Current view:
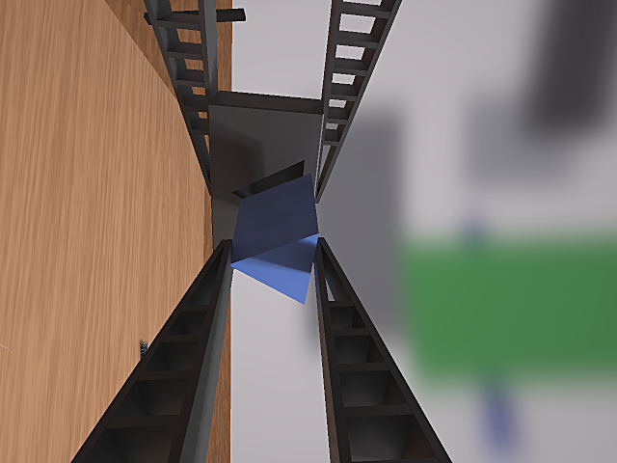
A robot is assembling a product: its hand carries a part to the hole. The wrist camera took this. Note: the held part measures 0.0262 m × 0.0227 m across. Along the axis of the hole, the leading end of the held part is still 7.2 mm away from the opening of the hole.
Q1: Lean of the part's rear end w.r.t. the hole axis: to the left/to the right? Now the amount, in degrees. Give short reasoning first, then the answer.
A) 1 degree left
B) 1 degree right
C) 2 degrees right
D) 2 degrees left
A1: Leading end at [284, 204]
30 mm back along its center line: [284, 259]
If it were straight, that would be at [281, 252]
The difference has a component of 3.1 px to the right
At about 3.55 px/mm, that's 3.1 / 3.55 = 0.9 mm
Its rear end leans asin(0.9 / 30) = 2° that way, so its leading end points to the left
Final answer: C
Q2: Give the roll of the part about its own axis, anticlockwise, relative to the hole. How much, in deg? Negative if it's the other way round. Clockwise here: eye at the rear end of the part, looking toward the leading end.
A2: -3
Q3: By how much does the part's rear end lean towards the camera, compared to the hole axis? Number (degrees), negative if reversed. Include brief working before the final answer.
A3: If it were straight, the part would be seen about 27° from end-on
It's seen about 31° from end-on
Its rear end leans 31 - 27 = 4° further from the camera, so its leading end points nearer to the camera
Final answer: -4
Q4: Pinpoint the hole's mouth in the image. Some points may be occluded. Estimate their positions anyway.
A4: [278, 195]
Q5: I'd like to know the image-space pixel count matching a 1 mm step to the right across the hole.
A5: 2.7
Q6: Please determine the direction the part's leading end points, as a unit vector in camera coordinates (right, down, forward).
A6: [-0.05, -0.56, 0.83]
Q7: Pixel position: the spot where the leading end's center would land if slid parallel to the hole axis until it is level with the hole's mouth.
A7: [284, 195]
